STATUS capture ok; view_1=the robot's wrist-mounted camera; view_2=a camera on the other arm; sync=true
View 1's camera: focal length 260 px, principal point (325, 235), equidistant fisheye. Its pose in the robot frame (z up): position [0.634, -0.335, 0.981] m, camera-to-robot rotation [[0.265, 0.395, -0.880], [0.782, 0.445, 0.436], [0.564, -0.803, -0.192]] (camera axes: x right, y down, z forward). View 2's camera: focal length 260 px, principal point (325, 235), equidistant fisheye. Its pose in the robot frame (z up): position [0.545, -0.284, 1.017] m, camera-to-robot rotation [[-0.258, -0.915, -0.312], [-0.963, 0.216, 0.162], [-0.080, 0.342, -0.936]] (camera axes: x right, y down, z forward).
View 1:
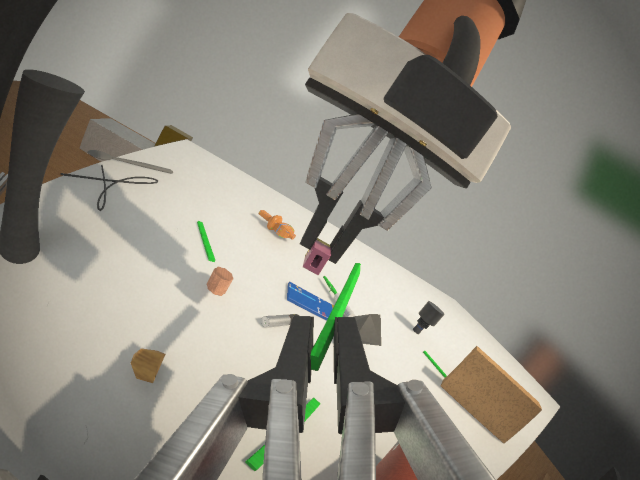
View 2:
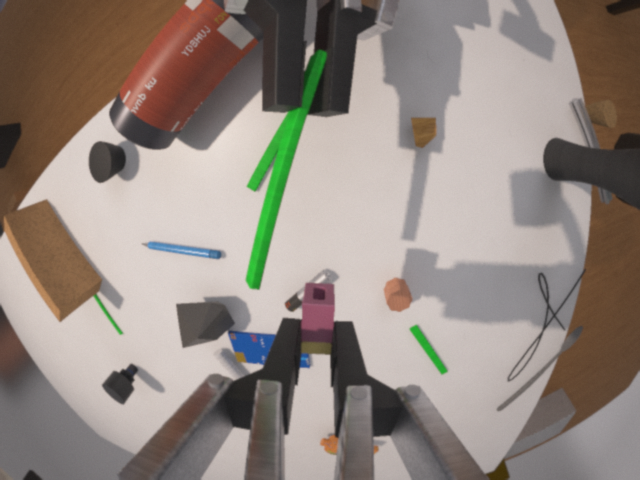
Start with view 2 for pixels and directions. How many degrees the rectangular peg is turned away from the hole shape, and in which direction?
28.7° counterclockwise

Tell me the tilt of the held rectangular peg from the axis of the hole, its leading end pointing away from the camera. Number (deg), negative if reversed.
-10.5

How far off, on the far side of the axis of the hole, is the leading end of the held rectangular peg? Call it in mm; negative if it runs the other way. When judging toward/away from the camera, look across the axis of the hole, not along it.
-7.9

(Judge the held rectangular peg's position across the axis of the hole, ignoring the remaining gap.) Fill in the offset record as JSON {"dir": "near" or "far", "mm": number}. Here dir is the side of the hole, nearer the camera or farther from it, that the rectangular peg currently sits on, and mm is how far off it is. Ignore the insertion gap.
{"dir": "near", "mm": 7.9}

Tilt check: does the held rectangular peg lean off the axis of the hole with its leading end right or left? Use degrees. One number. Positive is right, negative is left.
-14.1

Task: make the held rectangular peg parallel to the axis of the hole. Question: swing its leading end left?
no
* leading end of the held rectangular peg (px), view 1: (357, 268)
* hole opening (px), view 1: (316, 261)
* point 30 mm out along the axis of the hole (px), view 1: (314, 280)
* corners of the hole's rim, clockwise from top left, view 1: (316, 254), (323, 257), (316, 268), (309, 265)
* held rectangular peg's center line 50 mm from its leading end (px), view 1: (336, 315)
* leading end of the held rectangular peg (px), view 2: (252, 284)
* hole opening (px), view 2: (319, 293)
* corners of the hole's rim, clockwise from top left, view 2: (313, 286), (325, 287), (325, 299), (312, 298)
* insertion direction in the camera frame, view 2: [-0.06, 0.94, 0.34]
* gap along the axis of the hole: 8.4 mm
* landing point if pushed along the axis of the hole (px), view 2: (254, 305)
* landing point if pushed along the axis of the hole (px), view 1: (355, 263)

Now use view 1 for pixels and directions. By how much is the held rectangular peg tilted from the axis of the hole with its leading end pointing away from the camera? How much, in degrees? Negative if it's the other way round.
-2.1

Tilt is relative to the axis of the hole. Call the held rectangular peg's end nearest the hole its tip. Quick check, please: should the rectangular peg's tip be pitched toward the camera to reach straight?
No
